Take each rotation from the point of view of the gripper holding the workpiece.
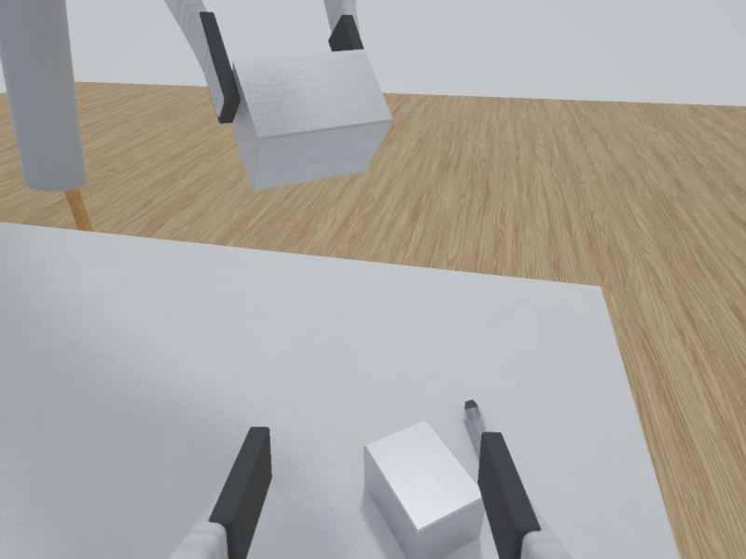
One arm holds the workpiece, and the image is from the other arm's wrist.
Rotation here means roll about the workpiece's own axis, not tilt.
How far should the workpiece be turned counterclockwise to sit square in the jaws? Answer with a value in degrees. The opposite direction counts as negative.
+7
